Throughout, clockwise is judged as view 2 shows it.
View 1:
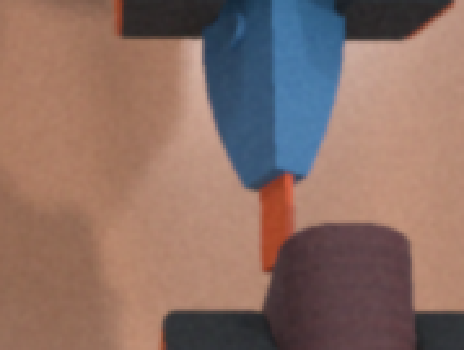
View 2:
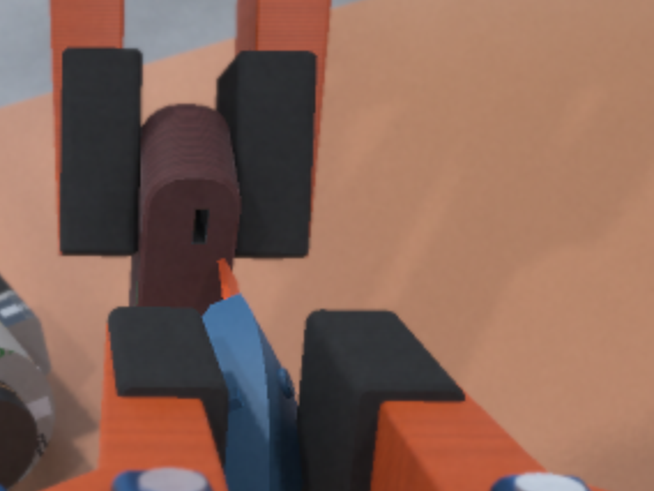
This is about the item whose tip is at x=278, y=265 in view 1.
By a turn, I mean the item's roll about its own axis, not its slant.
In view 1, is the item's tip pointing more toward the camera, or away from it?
toward
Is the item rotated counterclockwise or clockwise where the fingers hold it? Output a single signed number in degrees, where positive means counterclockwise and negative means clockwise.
29
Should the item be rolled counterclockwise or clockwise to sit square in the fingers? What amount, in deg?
29 degrees clockwise
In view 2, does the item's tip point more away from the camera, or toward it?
away
